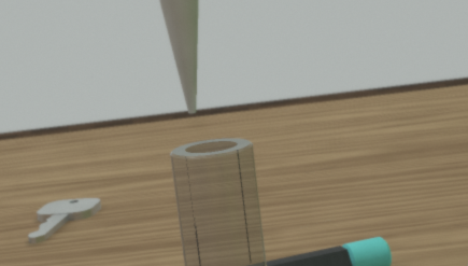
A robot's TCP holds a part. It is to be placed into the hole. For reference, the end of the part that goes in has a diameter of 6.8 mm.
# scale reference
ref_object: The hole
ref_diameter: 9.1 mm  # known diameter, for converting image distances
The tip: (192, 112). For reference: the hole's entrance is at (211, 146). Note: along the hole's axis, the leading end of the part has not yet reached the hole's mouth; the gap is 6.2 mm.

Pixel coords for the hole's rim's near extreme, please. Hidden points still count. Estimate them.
(211, 152)
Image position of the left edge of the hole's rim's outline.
(184, 150)
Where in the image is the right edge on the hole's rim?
(237, 143)
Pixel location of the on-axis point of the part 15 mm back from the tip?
(182, 27)
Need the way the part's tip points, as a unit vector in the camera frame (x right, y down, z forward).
[0.11, 0.89, 0.45]
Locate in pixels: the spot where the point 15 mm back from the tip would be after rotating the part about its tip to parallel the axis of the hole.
(181, 24)
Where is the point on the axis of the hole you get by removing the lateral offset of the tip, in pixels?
(206, 111)
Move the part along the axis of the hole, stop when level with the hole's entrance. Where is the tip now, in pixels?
(196, 147)
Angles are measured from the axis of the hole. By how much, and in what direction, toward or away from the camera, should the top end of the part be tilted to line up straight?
11° away from the camera
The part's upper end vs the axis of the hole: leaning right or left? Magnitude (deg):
0°
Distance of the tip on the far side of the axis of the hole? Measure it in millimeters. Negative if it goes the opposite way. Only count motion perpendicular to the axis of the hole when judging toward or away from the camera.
1.1
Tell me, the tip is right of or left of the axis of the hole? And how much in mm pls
left, 2.5 mm
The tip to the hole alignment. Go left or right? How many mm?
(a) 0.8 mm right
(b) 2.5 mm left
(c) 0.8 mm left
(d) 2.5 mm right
d
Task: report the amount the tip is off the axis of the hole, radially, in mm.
2.7 mm
